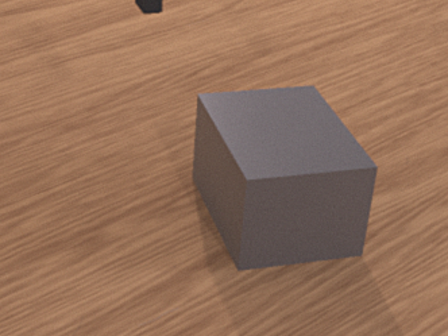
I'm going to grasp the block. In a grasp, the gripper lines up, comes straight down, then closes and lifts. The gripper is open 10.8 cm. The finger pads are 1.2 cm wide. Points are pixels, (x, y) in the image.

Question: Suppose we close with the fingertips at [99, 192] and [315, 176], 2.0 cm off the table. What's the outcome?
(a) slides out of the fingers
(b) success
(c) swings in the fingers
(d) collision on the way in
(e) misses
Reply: d
